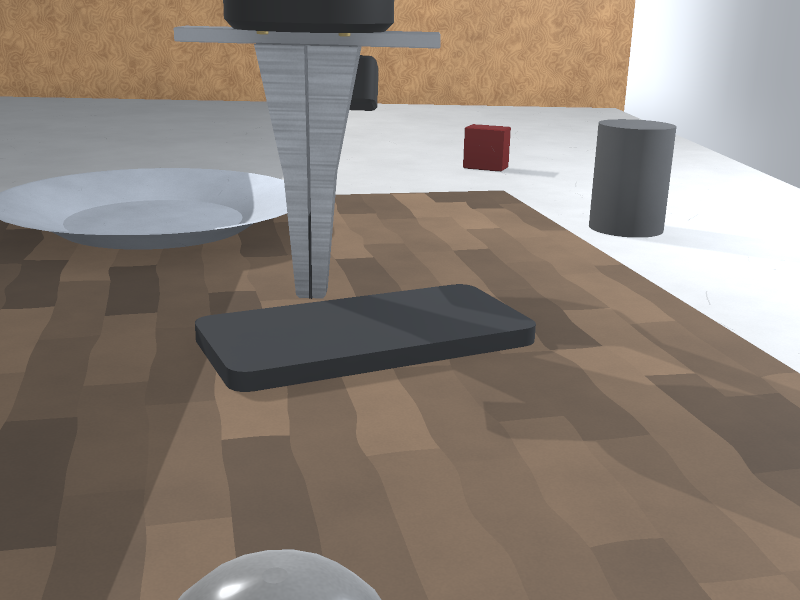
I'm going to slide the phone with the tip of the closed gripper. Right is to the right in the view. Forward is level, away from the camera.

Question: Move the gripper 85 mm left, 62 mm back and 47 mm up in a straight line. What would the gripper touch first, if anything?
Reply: Nothing
